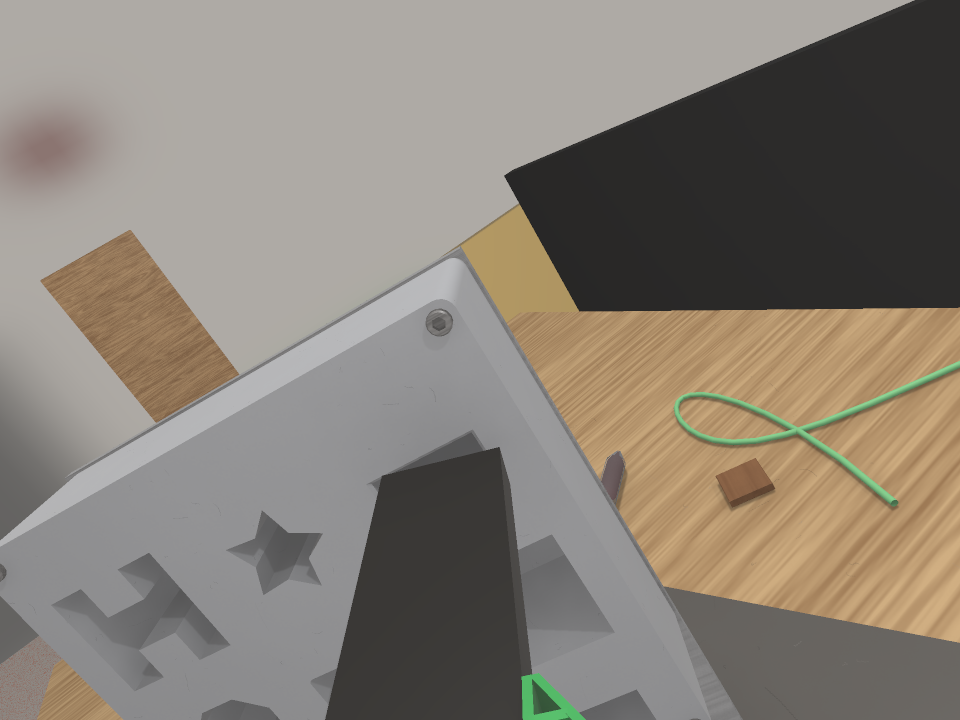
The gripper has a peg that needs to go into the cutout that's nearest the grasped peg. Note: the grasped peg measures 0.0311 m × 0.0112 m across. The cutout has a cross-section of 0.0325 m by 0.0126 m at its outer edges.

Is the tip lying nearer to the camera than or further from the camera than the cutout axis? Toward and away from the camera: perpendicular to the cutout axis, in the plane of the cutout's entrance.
Nearer
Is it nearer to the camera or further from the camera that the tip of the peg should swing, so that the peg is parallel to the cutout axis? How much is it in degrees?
Nearer, 1°
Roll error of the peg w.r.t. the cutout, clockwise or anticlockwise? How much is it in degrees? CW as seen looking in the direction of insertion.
Clockwise, 16°
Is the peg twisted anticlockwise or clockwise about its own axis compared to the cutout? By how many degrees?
Clockwise, 16°
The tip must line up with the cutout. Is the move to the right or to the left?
Left
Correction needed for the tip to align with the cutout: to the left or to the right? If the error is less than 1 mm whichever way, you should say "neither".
Left
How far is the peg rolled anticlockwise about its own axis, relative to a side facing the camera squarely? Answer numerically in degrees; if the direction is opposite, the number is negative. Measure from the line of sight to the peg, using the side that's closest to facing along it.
19
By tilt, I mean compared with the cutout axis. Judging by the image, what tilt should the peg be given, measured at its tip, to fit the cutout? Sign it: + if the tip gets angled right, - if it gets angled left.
3°
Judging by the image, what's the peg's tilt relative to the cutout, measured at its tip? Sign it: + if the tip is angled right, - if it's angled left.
-3°
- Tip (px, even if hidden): (446, 477)
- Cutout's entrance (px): (432, 477)
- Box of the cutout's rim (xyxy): [371, 433, 494, 519]
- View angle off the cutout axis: 31°
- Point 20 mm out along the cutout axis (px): (424, 519)
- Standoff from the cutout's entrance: 10.1 mm
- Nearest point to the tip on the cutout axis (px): (428, 497)
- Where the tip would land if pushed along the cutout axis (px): (449, 458)
